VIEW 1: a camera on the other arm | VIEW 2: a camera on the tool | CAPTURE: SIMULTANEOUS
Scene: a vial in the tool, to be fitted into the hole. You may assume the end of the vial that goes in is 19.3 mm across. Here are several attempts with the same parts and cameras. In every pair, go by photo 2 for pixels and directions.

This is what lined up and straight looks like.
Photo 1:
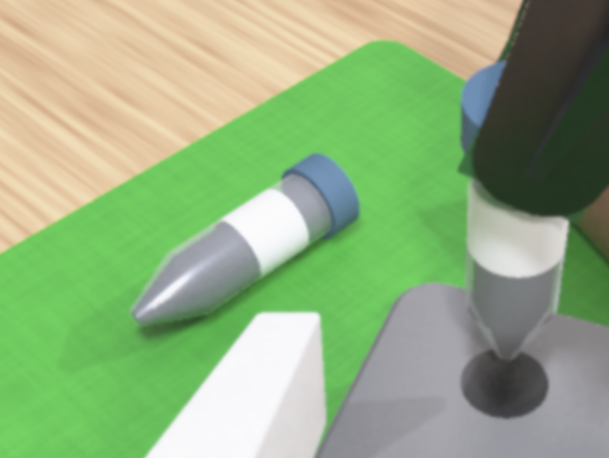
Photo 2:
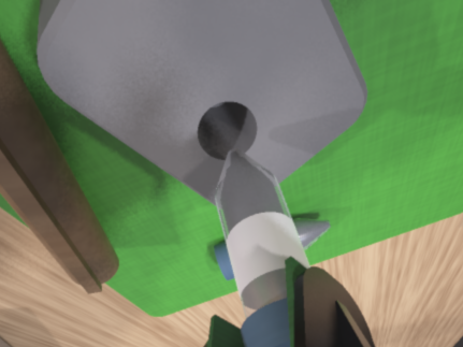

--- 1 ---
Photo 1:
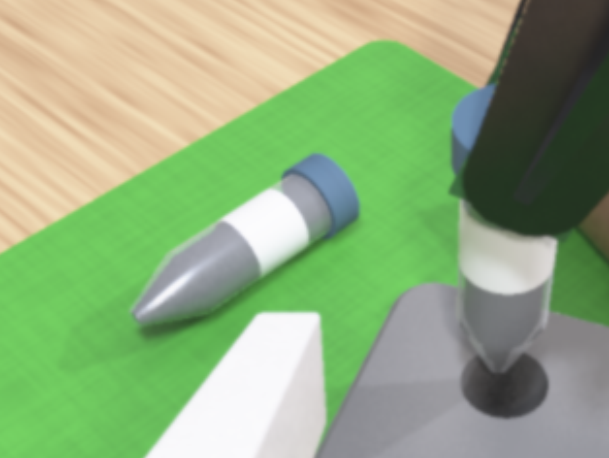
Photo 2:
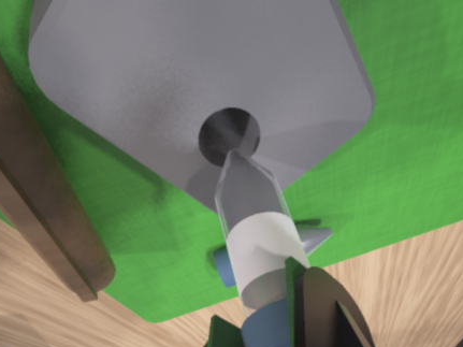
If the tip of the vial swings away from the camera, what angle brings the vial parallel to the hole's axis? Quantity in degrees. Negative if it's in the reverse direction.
0
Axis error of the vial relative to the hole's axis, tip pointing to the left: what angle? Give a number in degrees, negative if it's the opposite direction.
0
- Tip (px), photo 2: [234, 155]

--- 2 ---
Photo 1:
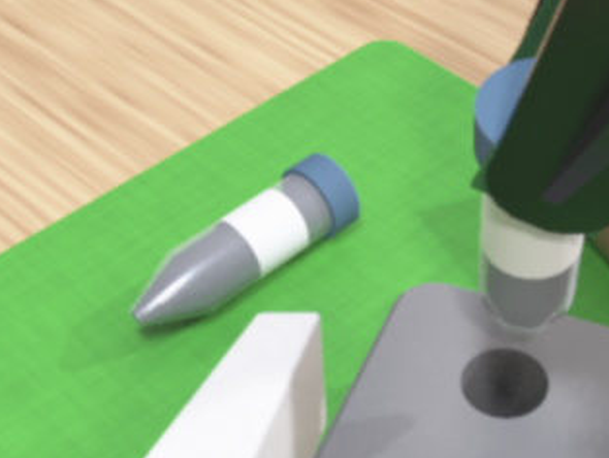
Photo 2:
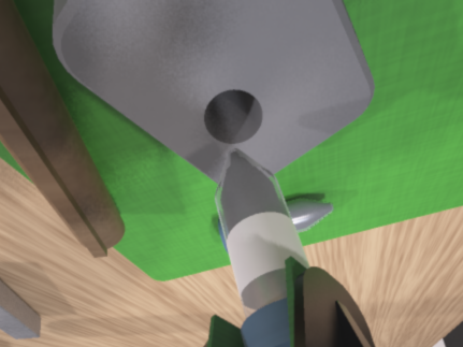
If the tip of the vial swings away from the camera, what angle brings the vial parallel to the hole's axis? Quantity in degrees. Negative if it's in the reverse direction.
-6
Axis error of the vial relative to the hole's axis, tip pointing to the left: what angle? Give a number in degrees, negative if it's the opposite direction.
5
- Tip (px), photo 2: [234, 155]
